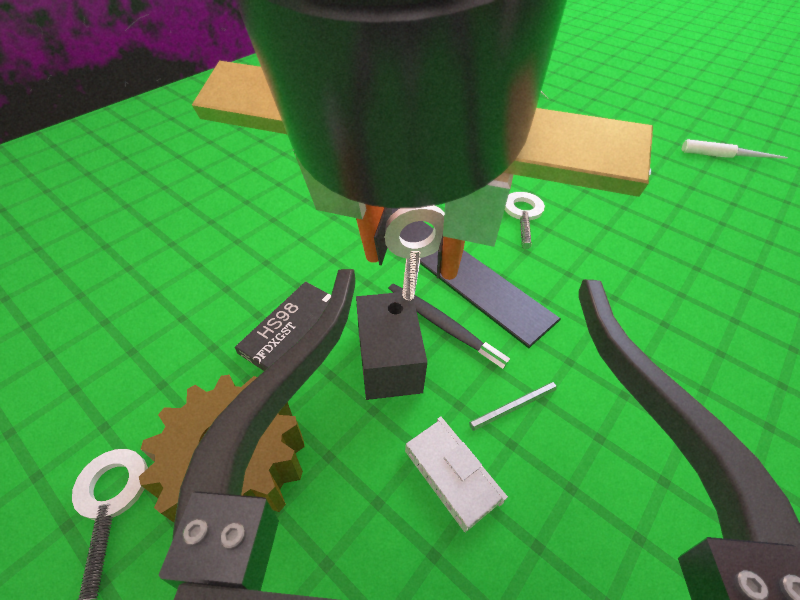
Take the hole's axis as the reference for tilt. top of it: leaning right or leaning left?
right
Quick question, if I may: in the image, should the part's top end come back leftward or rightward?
It should come back 3° leftward.
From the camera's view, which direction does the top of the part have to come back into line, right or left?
Left
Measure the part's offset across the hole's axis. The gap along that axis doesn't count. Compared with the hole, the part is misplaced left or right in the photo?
Right
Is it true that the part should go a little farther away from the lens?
No
